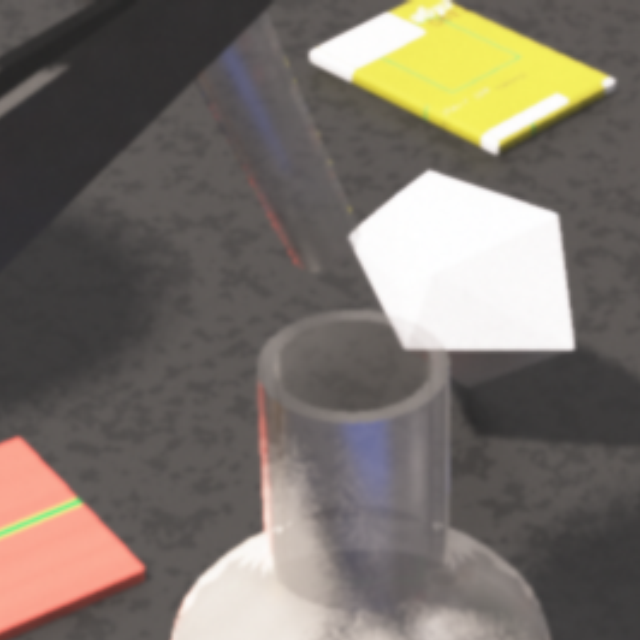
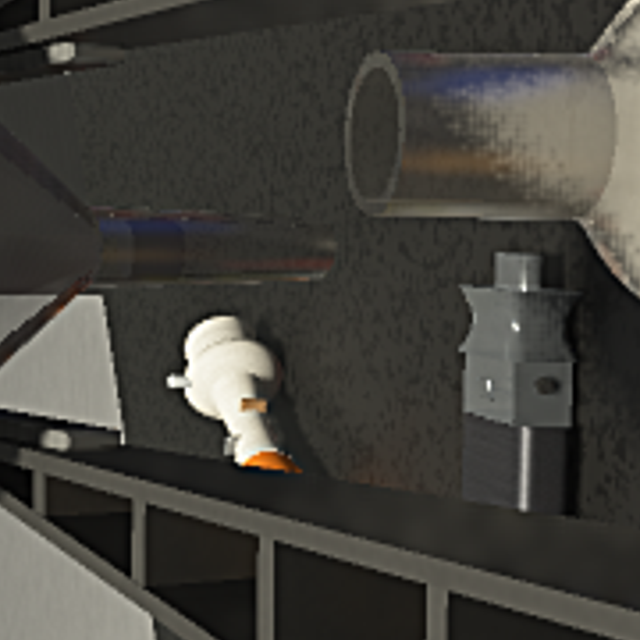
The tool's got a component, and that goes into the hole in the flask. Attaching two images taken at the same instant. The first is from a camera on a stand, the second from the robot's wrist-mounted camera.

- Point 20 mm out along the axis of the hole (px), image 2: (184, 131)
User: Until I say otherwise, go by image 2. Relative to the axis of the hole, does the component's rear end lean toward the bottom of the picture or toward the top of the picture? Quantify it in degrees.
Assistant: Up, 0.4 degrees
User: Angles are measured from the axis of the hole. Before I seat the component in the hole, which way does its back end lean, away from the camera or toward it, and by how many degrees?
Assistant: Toward the camera, by 20.7 degrees.
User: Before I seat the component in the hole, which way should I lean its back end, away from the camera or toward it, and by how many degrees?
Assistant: Away from the camera, by 20.7 degrees.
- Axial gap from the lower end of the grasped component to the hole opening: 4.6 mm
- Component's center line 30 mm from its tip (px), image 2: (74, 246)
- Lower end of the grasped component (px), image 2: (314, 248)
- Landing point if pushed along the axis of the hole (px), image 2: (356, 249)
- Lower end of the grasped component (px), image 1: (326, 244)
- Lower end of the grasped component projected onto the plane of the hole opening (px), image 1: (327, 286)
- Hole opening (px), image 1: (353, 364)
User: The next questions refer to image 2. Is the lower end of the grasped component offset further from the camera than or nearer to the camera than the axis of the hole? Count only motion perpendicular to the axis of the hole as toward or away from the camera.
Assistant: Further
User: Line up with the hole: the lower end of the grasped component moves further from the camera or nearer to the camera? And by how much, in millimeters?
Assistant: Nearer, 3.8 mm
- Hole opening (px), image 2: (373, 134)
